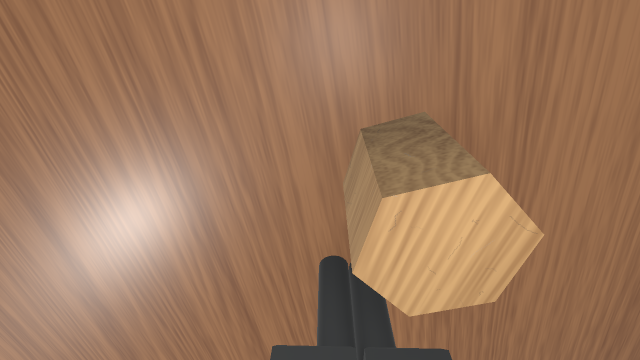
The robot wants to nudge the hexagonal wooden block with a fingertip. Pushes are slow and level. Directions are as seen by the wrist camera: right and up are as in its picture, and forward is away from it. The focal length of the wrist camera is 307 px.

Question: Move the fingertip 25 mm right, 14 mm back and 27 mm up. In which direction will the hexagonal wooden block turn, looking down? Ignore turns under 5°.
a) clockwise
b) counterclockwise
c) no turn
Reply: b

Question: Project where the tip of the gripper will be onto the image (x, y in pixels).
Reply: [429, 207]
